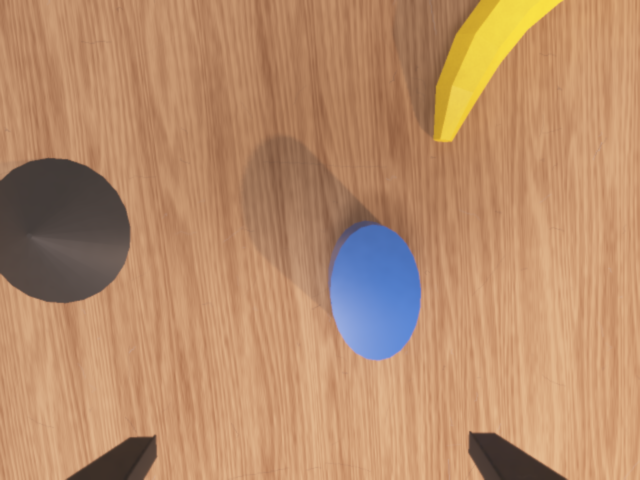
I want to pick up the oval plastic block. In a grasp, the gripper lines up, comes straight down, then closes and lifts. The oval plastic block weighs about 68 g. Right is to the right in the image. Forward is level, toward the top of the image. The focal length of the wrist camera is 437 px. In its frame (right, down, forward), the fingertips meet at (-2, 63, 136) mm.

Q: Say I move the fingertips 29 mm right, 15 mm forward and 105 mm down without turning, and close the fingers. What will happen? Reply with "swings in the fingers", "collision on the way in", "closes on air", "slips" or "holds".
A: holds
